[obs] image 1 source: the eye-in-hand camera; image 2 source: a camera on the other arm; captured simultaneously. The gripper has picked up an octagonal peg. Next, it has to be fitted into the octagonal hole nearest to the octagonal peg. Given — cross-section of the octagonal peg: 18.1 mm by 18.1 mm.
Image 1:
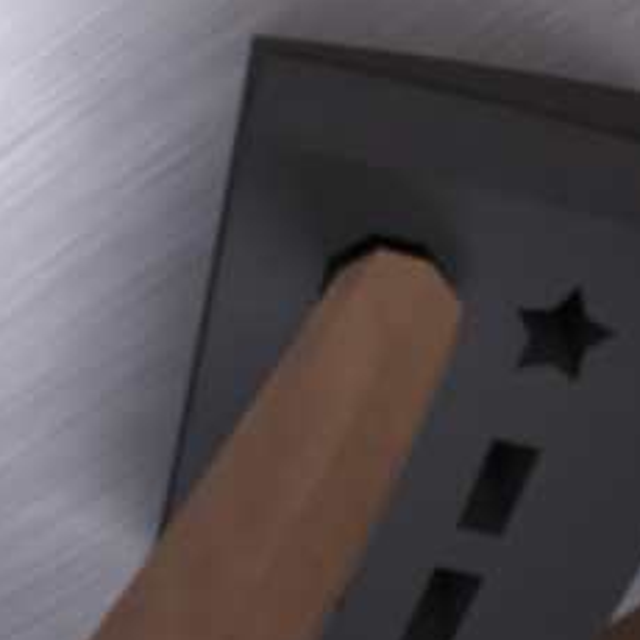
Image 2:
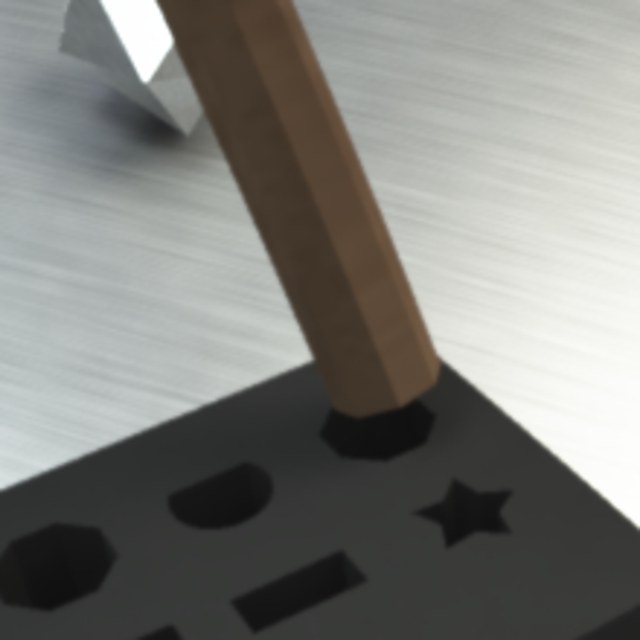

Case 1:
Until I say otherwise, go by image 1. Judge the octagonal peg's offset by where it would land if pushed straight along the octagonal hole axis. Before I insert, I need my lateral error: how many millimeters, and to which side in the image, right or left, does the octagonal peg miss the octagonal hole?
2 mm, right

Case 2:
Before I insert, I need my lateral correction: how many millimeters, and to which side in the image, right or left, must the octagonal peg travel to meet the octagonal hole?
2 mm, left

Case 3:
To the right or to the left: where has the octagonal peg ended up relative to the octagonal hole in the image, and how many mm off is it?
To the right, 2 mm

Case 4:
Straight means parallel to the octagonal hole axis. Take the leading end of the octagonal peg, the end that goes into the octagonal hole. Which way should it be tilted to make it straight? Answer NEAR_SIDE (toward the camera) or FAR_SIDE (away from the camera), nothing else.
FAR_SIDE

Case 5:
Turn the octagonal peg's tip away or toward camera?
away

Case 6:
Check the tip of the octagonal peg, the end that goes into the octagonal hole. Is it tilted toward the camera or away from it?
Toward the camera

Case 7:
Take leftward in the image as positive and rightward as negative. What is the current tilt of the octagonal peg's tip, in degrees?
-18°

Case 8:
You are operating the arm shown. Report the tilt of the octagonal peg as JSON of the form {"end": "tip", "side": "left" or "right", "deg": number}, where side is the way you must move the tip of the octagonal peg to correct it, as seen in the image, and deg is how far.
{"end": "tip", "side": "left", "deg": 18}

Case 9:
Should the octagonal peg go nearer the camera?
No
